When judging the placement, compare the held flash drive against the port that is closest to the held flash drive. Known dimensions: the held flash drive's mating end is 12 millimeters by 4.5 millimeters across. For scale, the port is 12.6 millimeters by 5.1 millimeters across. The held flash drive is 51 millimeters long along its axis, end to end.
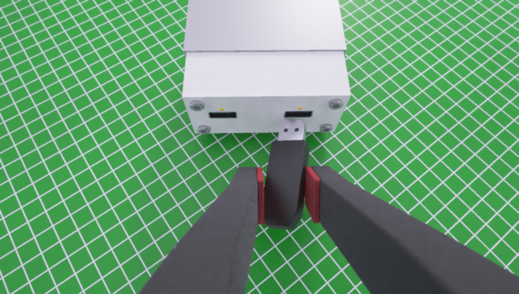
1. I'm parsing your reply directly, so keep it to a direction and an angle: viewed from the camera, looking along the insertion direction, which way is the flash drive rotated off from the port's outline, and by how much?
counterclockwise 22°

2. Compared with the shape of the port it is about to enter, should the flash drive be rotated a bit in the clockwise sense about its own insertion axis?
Yes

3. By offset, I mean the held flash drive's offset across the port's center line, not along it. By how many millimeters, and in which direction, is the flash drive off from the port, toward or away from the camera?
3.1 mm away from the camera

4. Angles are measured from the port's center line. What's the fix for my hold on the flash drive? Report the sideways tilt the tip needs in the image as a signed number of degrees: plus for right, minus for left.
-10°

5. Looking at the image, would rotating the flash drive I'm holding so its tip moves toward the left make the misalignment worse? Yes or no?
No

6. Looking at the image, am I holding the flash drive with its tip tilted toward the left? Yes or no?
No

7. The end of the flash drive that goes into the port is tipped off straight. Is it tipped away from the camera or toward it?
away

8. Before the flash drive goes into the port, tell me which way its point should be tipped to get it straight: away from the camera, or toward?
Toward

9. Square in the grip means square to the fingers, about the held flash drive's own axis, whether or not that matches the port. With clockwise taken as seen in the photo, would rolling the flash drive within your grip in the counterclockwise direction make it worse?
Yes

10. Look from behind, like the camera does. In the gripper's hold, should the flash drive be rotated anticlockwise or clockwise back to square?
It should be rotated clockwise by 22 degrees.

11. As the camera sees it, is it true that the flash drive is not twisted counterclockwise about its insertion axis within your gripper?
No

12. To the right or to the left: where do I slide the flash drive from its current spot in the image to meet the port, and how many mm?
To the right, 2.4 mm
